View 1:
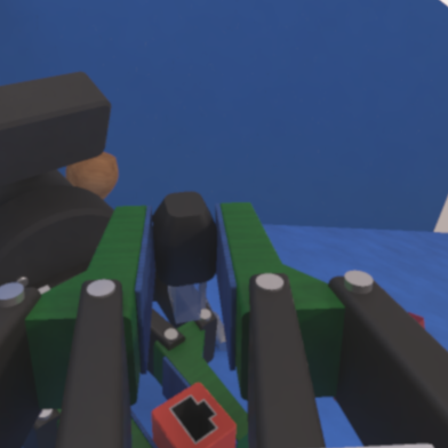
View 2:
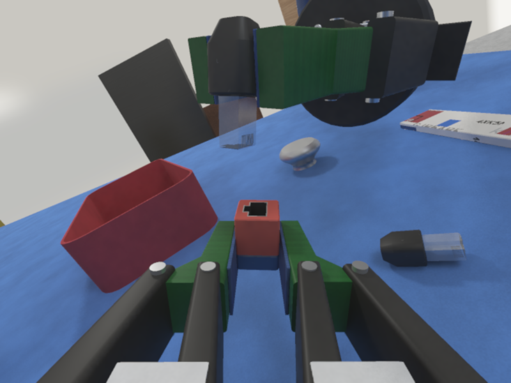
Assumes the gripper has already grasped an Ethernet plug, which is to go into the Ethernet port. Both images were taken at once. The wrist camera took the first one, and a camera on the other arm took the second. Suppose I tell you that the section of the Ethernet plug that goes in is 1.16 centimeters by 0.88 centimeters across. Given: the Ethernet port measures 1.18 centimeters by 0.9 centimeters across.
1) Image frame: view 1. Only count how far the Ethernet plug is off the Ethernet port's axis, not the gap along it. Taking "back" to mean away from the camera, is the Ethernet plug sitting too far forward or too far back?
too far back
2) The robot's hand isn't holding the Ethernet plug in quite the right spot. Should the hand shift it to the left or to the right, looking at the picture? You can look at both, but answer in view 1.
It should shift it to the right.
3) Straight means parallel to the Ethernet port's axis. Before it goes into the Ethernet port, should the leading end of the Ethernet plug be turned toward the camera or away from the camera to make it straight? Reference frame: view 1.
toward
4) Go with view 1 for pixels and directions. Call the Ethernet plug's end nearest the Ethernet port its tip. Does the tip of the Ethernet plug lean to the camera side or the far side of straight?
It leans to the far side, by 5°.
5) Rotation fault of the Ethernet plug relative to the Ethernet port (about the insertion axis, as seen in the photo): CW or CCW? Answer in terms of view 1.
CW
